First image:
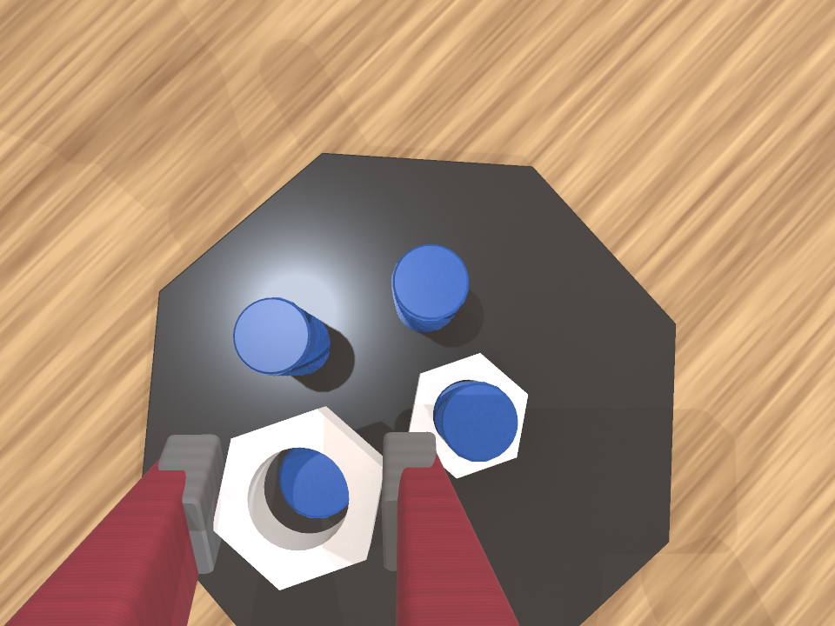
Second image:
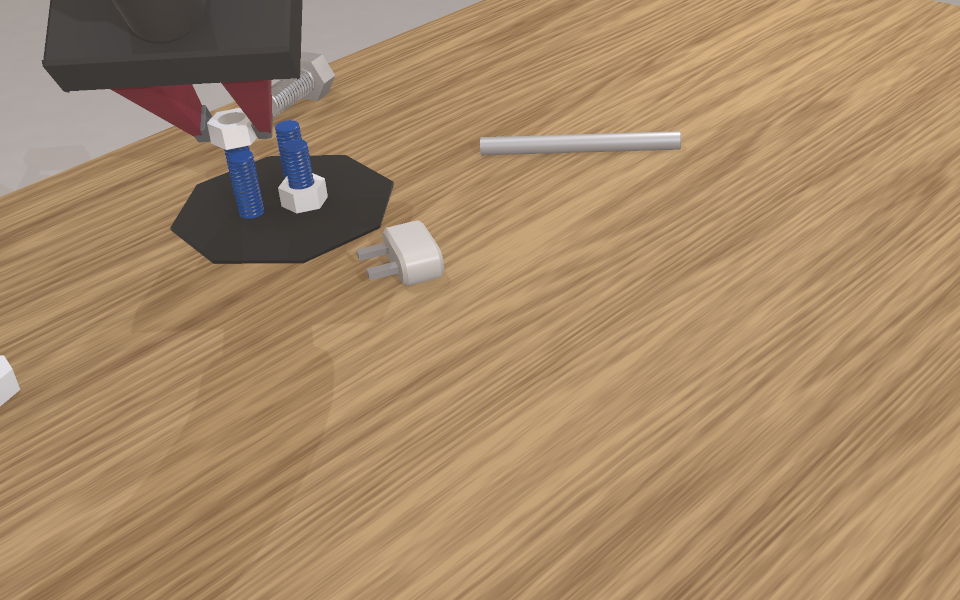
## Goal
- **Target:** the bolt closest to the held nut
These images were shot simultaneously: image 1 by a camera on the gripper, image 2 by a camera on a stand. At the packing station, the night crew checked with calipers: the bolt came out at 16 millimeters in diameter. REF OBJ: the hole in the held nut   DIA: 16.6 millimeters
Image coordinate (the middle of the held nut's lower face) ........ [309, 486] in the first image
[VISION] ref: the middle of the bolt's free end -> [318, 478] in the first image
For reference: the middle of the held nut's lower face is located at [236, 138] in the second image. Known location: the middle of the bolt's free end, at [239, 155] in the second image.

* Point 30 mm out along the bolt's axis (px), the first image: [295, 503]
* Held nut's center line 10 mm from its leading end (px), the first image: [301, 495]
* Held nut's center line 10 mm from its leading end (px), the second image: [232, 123]
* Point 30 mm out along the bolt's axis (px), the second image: [230, 109]
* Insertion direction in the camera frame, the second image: [0.07, 0.82, 0.56]
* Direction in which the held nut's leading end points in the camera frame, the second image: [0.08, 0.82, 0.56]
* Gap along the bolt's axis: 11 mm
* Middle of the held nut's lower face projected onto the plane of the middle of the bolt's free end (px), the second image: [239, 155]
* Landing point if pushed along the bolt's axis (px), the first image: [317, 478]
